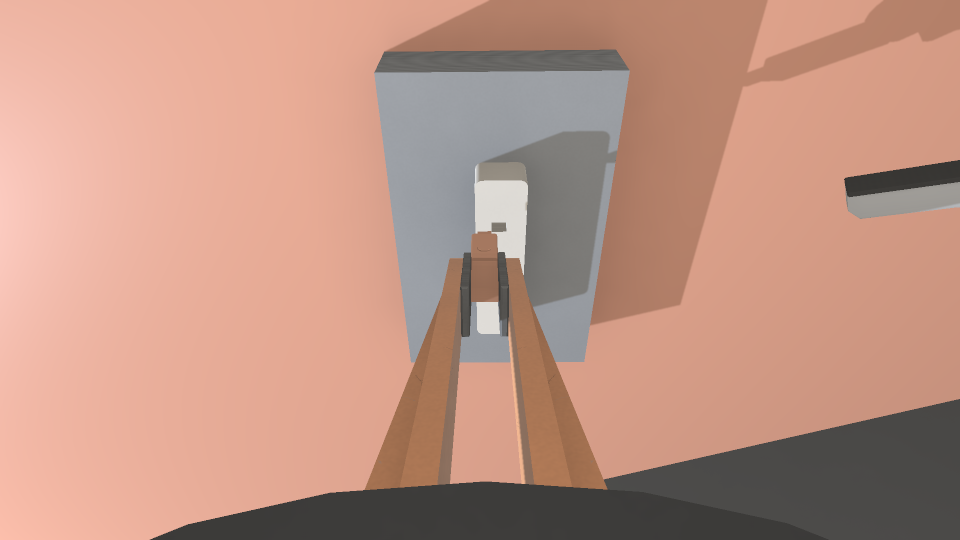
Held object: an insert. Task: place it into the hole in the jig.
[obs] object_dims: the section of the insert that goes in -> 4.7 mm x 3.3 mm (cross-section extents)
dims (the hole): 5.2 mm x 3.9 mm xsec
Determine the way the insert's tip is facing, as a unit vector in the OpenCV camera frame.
[0.00, -0.61, 0.79]

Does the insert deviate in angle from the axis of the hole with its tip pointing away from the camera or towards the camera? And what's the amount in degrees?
0.0 deg

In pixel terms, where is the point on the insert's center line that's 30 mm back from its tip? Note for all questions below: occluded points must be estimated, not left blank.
(484, 293)

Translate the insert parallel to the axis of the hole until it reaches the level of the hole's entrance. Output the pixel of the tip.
(484, 222)

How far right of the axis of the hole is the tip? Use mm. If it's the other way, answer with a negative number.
-5

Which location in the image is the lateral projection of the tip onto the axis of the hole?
(499, 239)

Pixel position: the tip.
(484, 235)

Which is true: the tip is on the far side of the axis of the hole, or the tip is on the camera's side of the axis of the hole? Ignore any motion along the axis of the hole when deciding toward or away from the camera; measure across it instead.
camera's side

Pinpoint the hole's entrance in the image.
(498, 227)

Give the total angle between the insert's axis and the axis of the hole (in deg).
0.0 deg
